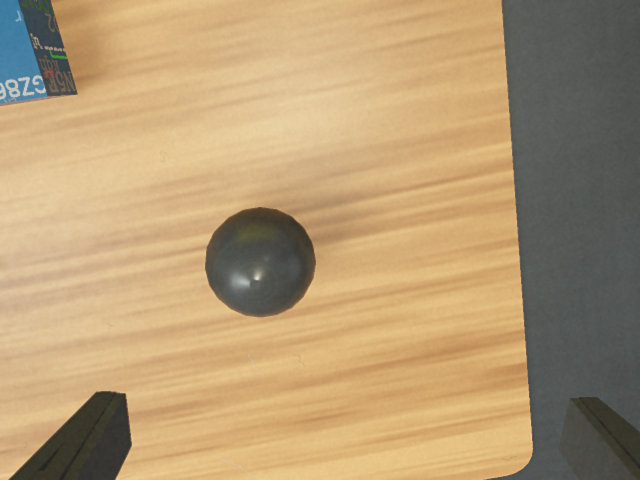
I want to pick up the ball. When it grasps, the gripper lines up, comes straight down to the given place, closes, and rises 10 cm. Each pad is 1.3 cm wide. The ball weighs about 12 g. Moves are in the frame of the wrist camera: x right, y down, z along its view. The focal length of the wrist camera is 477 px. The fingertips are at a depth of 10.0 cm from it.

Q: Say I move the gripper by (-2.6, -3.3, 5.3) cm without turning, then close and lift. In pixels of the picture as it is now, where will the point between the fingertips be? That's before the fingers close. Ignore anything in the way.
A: (257, 256)

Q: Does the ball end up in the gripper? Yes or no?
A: Yes
